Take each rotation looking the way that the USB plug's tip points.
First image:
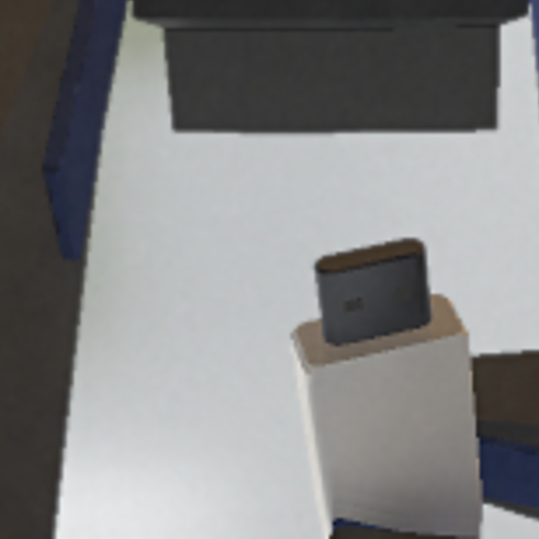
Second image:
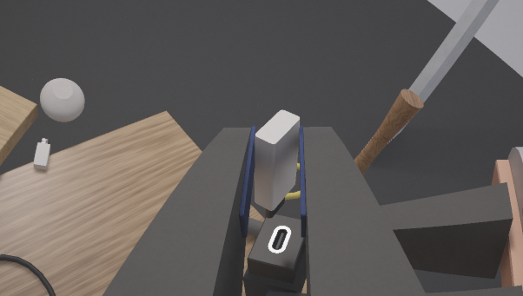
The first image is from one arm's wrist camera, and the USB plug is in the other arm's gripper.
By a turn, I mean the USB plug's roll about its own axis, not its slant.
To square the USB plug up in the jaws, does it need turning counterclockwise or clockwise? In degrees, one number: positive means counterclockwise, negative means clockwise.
31
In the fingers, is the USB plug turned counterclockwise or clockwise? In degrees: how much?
clockwise, 31 degrees
